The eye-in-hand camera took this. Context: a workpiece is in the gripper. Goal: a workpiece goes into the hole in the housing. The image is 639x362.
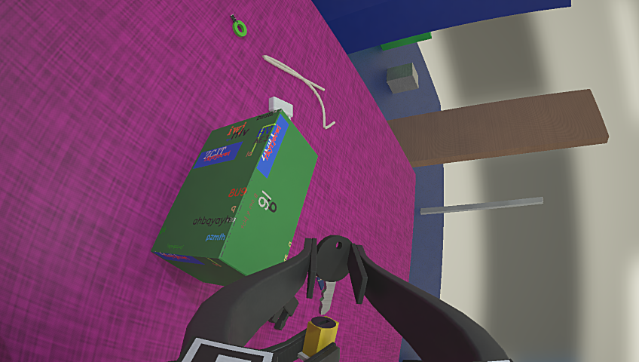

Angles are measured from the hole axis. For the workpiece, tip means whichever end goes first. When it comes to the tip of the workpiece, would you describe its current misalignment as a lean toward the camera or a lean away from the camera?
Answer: Toward
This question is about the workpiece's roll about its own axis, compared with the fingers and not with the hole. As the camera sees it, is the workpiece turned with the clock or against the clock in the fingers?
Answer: against
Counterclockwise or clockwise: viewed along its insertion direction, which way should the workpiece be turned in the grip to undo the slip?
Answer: It should be turned clockwise in the grip.
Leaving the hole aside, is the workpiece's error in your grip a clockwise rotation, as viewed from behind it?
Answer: No
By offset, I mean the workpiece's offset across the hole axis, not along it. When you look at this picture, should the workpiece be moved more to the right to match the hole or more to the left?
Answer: right
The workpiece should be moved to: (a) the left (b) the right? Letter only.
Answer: b
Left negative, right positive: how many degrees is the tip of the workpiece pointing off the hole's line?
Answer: -1.6°
